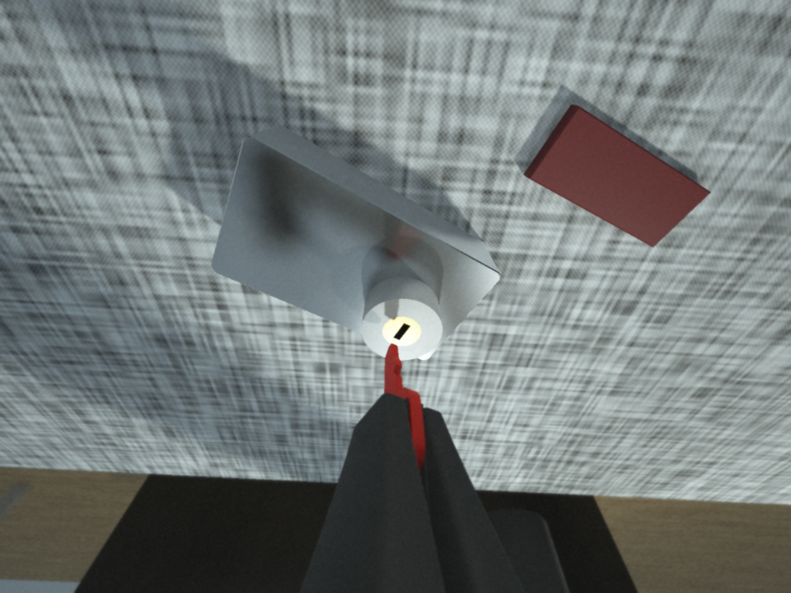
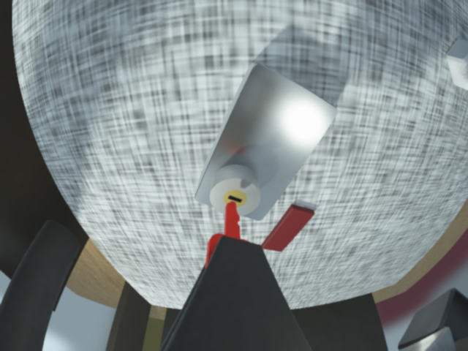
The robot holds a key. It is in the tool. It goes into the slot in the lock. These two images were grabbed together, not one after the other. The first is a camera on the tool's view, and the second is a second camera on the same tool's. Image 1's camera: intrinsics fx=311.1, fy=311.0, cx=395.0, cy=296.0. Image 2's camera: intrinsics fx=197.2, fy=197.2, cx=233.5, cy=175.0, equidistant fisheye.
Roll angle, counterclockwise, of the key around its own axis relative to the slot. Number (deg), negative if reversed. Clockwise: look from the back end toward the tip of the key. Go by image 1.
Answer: 0
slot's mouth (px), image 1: (401, 331)
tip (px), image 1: (393, 345)
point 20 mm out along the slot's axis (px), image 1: (401, 375)
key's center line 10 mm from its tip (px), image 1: (393, 368)
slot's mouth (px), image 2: (235, 199)
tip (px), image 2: (232, 202)
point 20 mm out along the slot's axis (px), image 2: (234, 225)
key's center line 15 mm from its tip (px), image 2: (232, 224)
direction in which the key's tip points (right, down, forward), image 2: [0.01, -0.60, 0.80]
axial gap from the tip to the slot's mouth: 6.4 mm
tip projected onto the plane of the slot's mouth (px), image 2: (233, 195)
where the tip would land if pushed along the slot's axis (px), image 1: (393, 333)
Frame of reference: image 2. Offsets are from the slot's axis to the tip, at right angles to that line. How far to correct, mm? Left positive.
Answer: -1.1 mm
